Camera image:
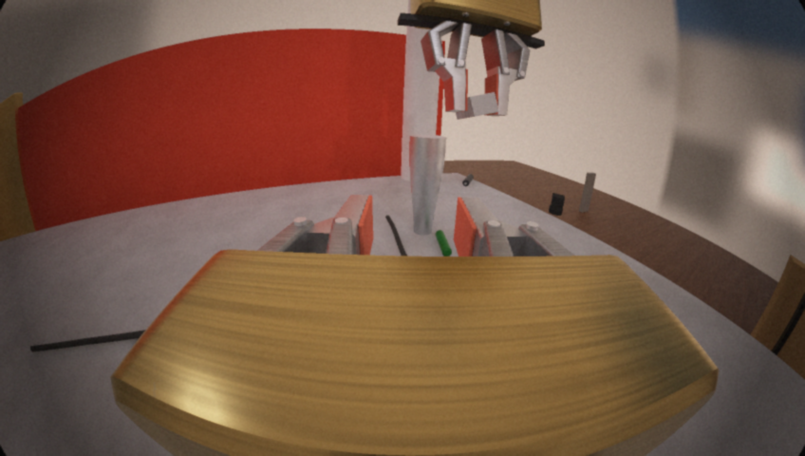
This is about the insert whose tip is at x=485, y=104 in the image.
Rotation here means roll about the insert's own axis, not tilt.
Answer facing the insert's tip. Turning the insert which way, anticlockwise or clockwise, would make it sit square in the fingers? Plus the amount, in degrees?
Clockwise, 16.1°

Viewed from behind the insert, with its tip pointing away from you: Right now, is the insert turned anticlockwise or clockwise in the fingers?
Clockwise

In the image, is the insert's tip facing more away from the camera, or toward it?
Toward
